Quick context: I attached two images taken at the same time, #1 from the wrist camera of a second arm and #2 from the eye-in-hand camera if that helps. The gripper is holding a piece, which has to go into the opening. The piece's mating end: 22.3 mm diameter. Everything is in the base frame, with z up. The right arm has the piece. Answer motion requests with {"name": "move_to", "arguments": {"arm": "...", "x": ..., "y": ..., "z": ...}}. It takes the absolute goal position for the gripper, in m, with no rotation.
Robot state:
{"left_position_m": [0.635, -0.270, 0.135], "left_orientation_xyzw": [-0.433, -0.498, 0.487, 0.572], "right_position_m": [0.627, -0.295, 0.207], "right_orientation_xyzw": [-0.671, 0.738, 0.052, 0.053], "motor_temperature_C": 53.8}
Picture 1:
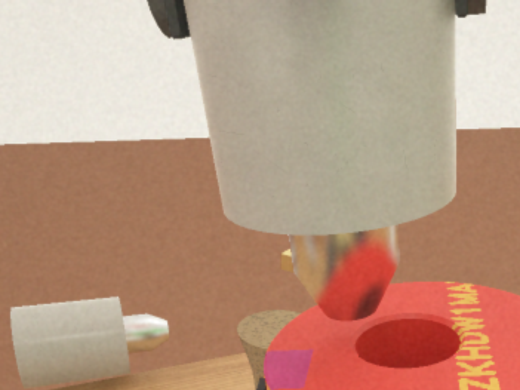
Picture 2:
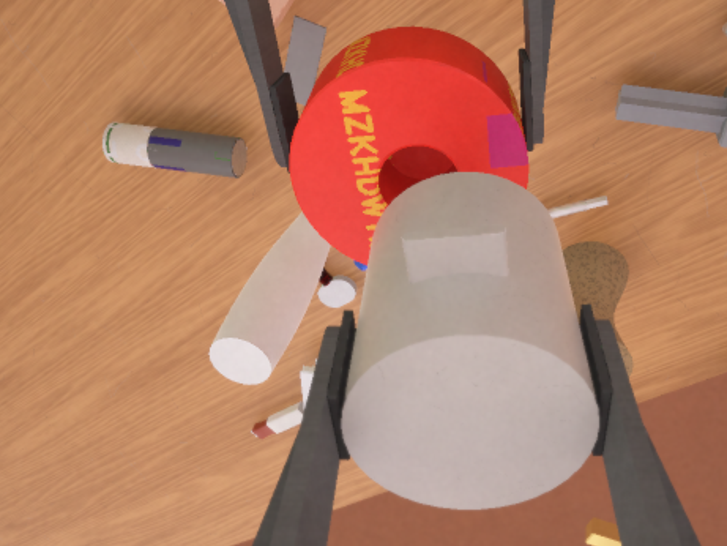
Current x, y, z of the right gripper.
[0.627, -0.295, 0.207]
